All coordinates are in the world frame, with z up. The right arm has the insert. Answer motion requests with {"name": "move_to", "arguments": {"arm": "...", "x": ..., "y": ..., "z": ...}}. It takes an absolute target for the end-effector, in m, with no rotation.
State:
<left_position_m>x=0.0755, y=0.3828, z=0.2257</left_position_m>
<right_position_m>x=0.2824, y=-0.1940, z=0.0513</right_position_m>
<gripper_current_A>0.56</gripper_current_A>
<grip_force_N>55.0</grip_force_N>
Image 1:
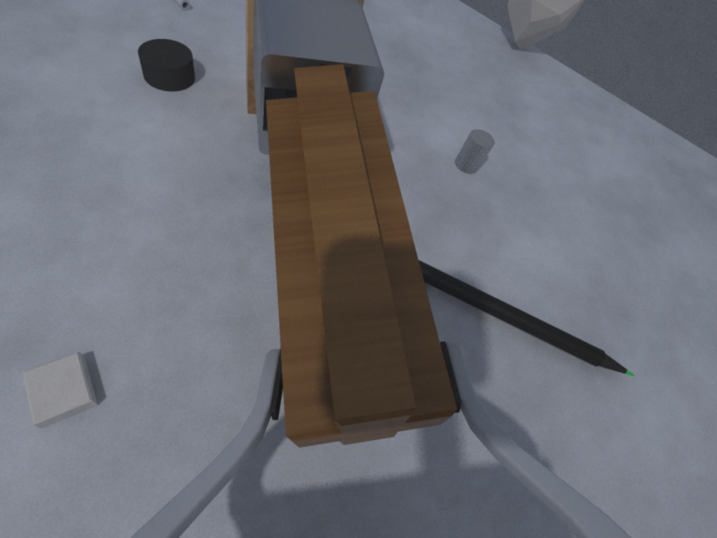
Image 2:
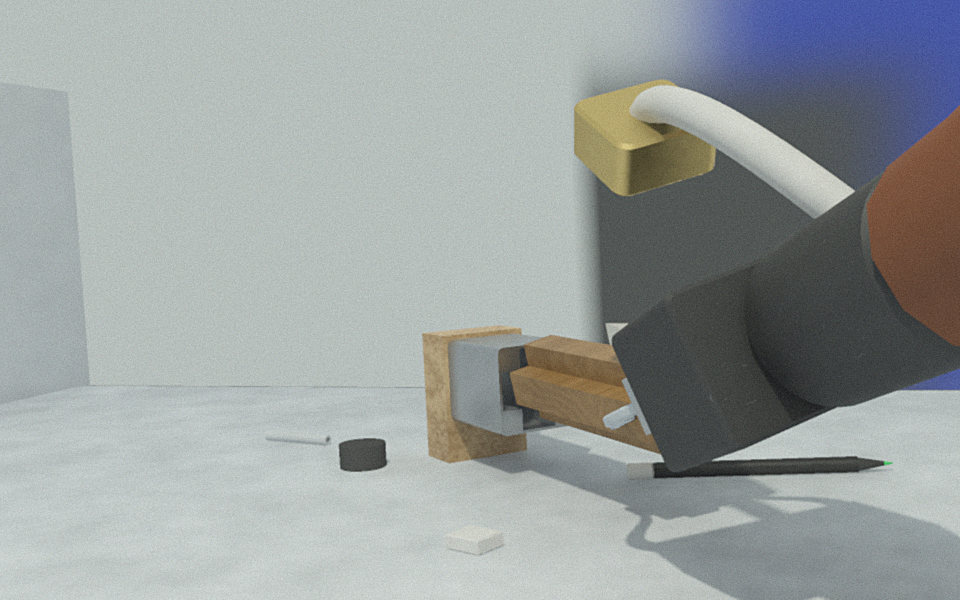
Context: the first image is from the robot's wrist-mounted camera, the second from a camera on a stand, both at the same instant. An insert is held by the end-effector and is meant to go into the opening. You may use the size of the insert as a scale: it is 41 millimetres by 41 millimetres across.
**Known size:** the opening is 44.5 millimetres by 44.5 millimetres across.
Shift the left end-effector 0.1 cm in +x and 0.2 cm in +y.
{"name": "move_to", "arguments": {"arm": "left", "x": 0.0765, "y": 0.3848, "z": 0.2257}}
